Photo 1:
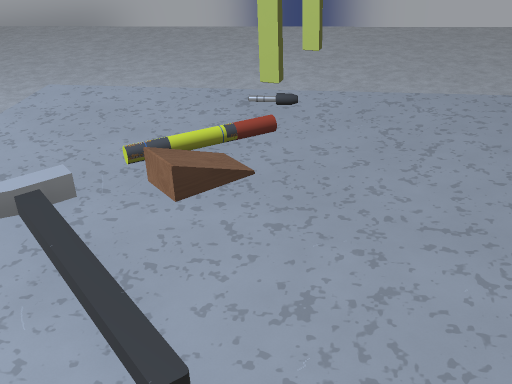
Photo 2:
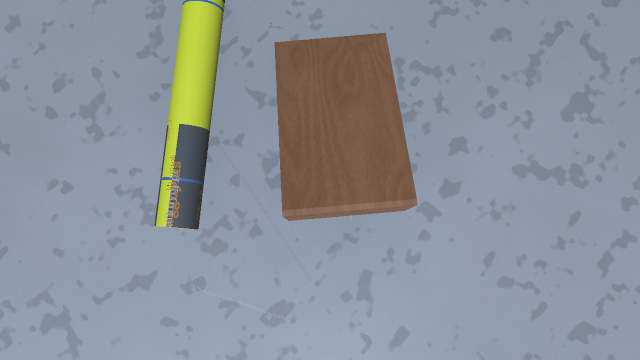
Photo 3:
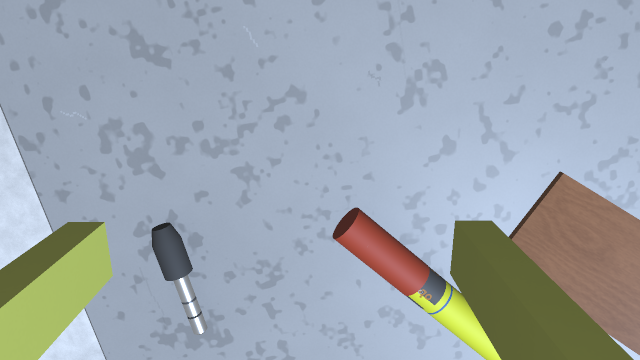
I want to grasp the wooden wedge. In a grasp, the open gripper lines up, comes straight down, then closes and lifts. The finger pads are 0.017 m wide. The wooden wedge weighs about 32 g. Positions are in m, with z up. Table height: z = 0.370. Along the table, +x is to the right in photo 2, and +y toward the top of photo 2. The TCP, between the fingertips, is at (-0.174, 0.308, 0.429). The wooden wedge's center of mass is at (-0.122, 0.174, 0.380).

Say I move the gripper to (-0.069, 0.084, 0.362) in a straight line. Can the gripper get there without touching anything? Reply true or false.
false
